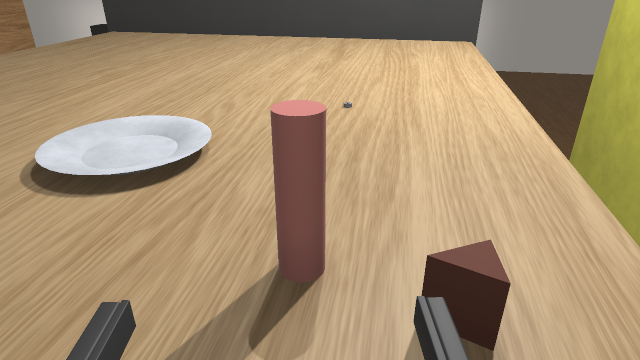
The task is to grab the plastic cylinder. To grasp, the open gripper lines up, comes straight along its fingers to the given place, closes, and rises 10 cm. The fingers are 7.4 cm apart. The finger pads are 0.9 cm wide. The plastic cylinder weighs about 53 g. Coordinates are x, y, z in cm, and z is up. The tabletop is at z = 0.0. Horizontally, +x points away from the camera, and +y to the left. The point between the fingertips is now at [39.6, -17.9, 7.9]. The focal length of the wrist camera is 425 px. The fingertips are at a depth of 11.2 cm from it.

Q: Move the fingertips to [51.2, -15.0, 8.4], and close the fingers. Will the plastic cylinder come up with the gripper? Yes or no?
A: No

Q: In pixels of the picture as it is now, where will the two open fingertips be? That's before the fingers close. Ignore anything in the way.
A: [165, 138] and [312, 137]
